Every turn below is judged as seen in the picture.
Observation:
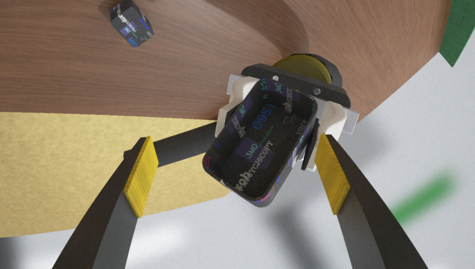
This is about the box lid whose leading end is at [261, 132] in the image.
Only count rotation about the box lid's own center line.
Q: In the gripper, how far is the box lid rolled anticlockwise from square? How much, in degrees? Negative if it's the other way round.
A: -11.3
